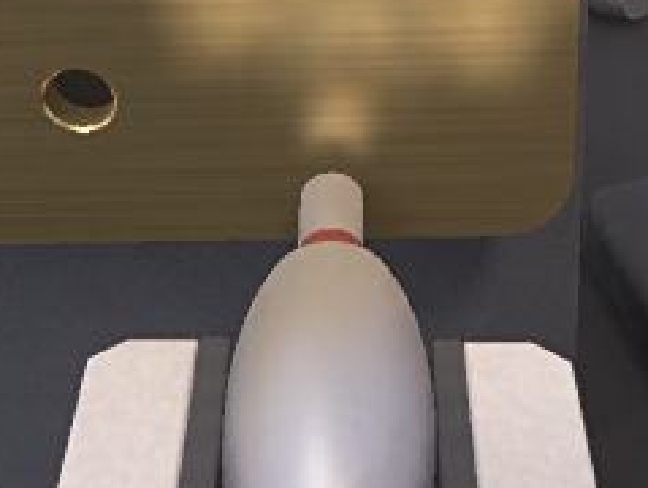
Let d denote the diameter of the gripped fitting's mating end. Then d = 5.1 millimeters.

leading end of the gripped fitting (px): (331, 195)
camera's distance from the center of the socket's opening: 10.1 cm
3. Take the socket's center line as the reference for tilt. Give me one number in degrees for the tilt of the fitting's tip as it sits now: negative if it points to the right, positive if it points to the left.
+2.8°
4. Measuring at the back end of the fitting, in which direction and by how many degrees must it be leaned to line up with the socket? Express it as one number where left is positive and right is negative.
+2.8°
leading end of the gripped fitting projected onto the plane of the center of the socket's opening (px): (333, 178)
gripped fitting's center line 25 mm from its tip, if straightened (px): (310, 470)
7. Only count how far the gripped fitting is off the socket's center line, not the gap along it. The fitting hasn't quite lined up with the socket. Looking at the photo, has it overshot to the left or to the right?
It has overshot to the right.
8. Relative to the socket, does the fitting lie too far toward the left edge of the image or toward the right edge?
It lies too far toward the right edge.
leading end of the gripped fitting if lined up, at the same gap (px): (71, 116)
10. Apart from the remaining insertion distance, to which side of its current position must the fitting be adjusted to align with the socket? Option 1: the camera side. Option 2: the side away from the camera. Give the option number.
1
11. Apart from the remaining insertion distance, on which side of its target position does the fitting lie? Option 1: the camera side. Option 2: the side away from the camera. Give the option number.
2
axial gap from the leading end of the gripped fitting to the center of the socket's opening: 2.1 mm
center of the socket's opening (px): (78, 100)
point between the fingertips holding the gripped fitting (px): (330, 357)
